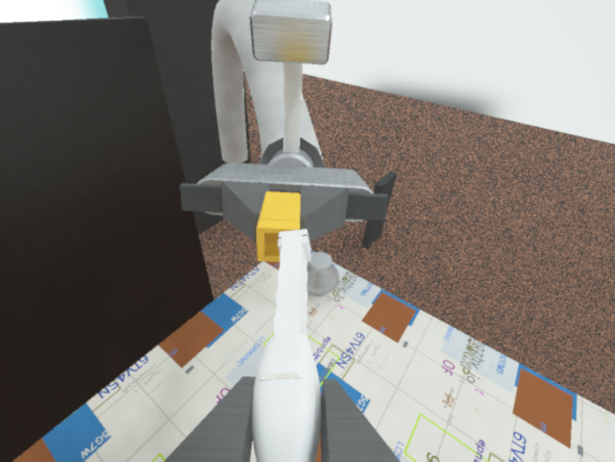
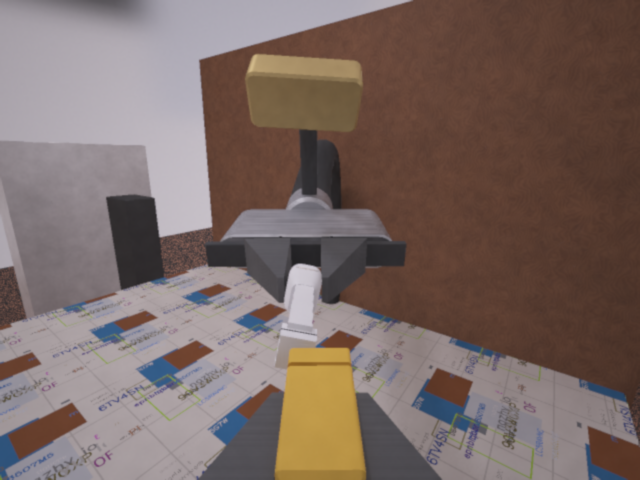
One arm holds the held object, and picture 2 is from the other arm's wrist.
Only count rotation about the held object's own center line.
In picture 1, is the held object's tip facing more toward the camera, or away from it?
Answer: Away
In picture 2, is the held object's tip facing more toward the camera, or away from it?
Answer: Toward
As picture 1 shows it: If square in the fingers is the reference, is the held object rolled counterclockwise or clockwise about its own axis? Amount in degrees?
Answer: Counterclockwise, 12 deg
